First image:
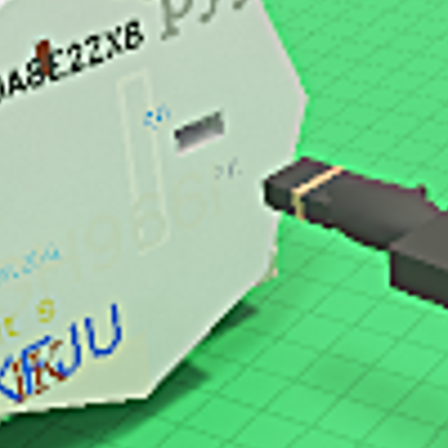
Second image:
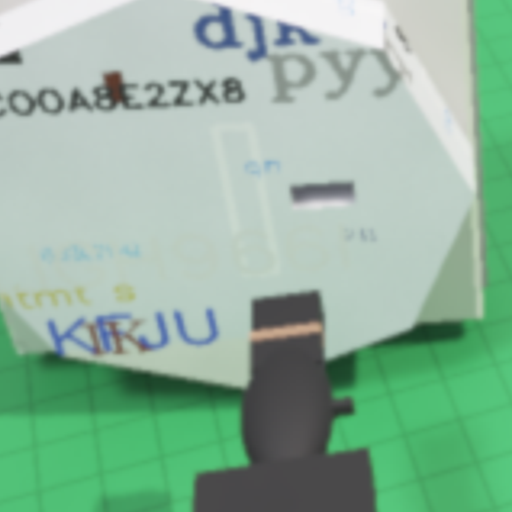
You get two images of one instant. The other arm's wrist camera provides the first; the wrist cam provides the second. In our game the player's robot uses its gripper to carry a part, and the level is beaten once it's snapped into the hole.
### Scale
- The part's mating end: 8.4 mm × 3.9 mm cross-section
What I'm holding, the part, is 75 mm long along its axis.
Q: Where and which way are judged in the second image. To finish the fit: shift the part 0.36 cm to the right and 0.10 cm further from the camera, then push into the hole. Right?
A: No. Tilt the part's back end 2° to the left and 3° further from the camera, pivoting on its tip. Then make that move, and guide it straight in.
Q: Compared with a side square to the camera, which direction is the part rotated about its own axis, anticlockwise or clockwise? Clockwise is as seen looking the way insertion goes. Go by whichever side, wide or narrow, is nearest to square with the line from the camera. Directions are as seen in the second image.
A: anticlockwise
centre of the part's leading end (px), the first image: (284,180)
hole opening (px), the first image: (200,133)
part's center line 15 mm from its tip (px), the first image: (365,209)
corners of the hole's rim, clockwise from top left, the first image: (174,130), (221,109), (224,136), (177,157)
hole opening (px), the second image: (323,195)
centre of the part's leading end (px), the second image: (288,304)
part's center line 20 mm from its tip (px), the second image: (287,424)
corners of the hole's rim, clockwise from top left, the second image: (288,185), (353,181), (356,204), (292,208)
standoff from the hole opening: 2.23 cm
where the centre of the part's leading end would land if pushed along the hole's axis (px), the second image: (297,188)
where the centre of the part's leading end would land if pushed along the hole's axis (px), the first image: (180,132)
